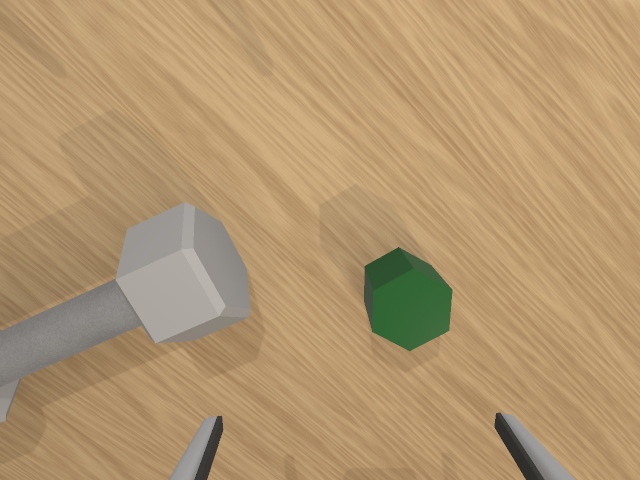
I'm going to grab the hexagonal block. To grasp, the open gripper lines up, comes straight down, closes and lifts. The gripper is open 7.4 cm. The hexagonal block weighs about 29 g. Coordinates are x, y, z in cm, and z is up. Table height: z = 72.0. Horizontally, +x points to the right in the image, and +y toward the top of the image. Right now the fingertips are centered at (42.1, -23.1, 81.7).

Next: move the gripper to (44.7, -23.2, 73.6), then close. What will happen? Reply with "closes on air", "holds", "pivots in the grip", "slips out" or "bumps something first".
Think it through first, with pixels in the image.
Open fingertips: (319, 302) and (475, 300)
Their height above the table: 1.6 cm
Way in: clear.
The fingers overlap it by 1.6 cm from their tips.
Width at the pads: 3.3 cm
Once gripped, the pads press on it head-on.
Weight: about 29 g
Center of mass: (403, 296), 0.3 cm horizontally from the middle of where it's gripped
The pads can hold that.
Answer: holds

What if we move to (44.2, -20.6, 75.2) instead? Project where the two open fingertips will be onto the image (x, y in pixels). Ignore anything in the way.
(306, 262) and (483, 260)

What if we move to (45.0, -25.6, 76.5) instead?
(327, 383) and (502, 381)

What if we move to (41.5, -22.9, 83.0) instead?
(186, 454) and (496, 450)

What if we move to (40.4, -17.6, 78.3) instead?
(184, 202) and (415, 199)

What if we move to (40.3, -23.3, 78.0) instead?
(200, 354) and (402, 351)

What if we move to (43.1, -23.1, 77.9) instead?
(276, 348) and (477, 346)
